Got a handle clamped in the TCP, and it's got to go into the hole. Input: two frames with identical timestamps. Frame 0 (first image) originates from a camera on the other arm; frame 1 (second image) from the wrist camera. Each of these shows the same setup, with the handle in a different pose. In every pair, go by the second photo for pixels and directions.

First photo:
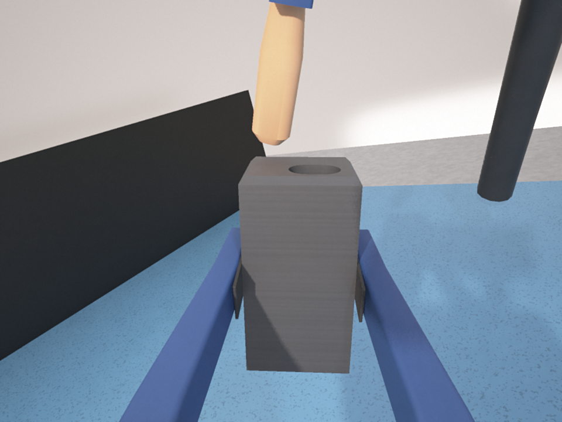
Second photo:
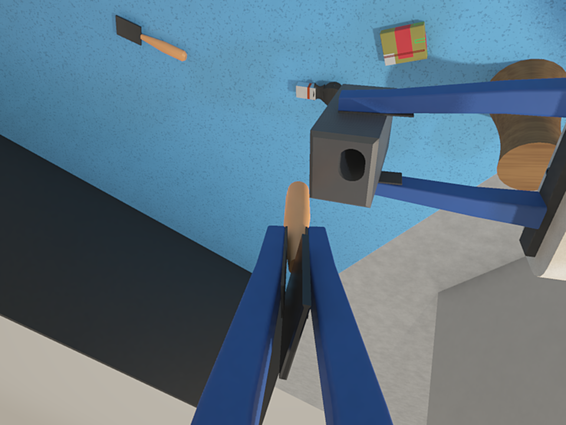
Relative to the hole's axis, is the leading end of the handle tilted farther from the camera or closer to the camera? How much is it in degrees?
Farther, 15°
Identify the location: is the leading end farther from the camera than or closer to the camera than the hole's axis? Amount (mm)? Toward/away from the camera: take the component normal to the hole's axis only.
Farther, 26 mm
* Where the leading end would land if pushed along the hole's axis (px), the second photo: (300, 187)
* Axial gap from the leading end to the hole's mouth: 5 mm

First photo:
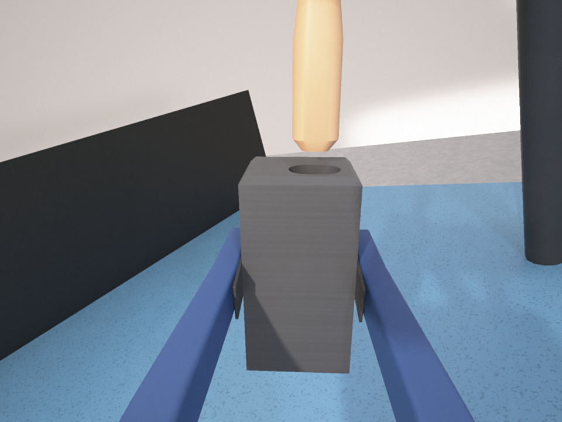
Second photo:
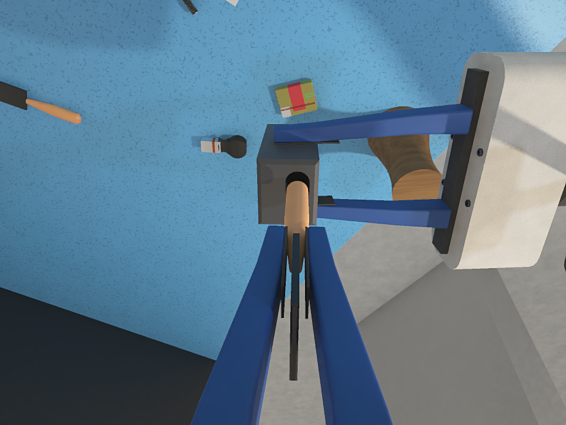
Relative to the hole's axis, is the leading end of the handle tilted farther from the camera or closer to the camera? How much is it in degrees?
0°
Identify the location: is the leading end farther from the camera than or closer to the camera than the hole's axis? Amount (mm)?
0 mm
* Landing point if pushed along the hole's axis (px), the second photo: (297, 186)
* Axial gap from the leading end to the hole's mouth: 7 mm

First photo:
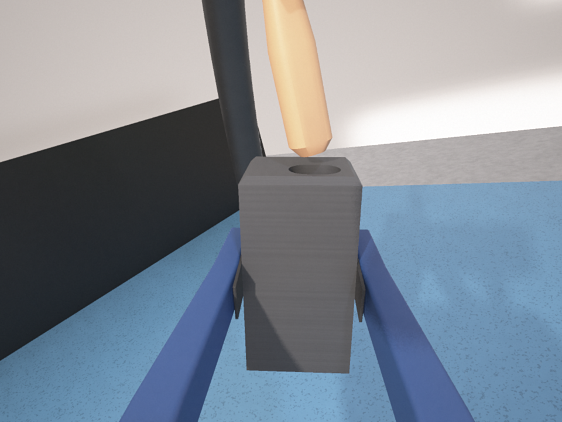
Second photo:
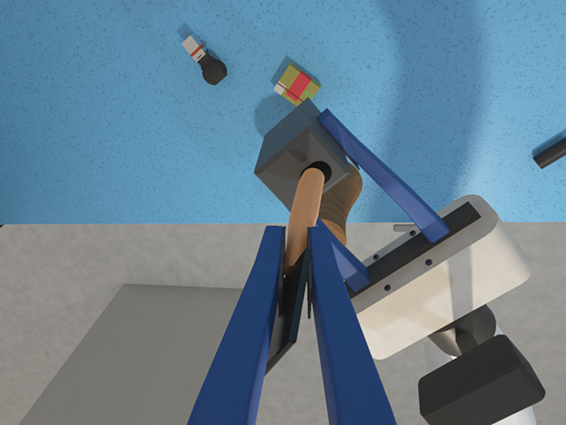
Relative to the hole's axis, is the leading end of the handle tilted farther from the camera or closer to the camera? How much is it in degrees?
Closer, 9°
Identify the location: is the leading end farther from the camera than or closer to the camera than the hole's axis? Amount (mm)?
Closer, 2 mm
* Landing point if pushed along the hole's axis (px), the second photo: (311, 173)
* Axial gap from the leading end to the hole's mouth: 5 mm

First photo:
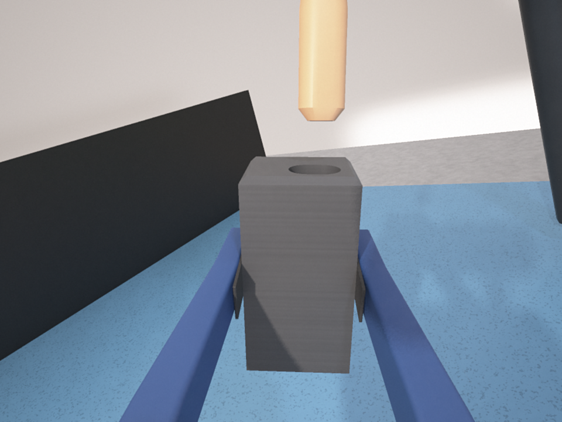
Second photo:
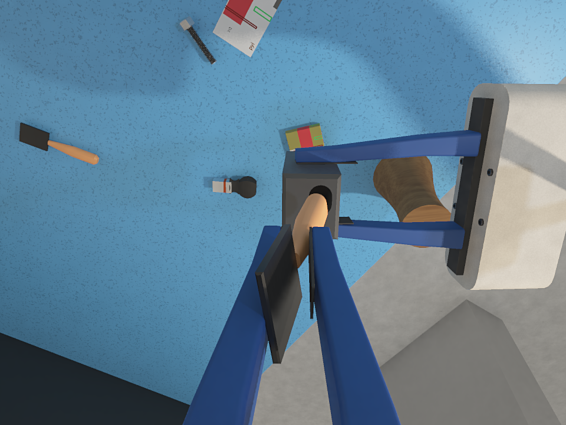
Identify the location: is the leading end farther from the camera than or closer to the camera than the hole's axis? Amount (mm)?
Closer, 2 mm
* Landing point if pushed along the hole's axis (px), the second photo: (316, 197)
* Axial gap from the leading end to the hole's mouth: 16 mm
